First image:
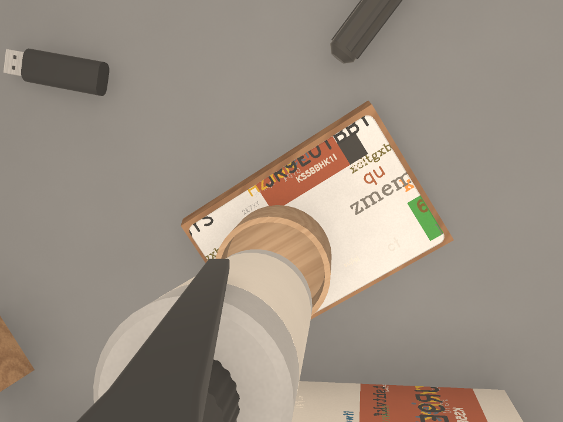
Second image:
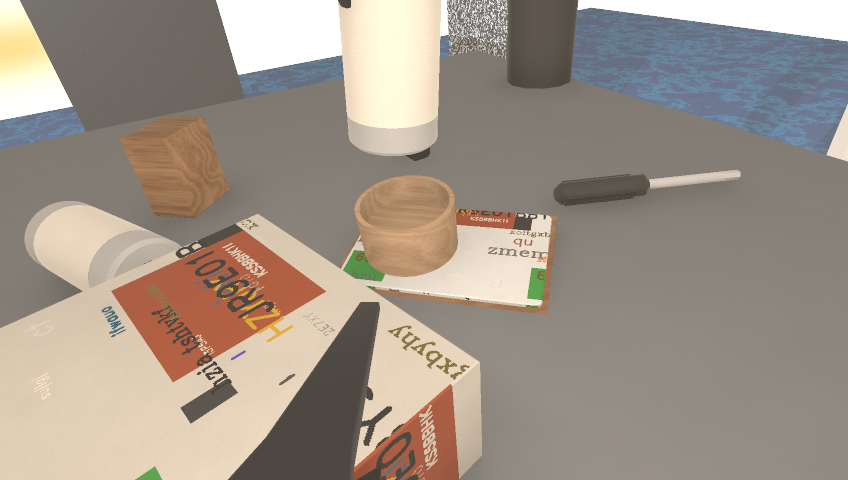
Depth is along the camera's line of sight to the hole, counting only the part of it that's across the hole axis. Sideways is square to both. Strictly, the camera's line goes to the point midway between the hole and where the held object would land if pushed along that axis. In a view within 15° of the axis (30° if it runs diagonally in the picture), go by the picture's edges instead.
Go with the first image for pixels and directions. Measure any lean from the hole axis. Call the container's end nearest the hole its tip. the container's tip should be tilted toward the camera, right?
yes
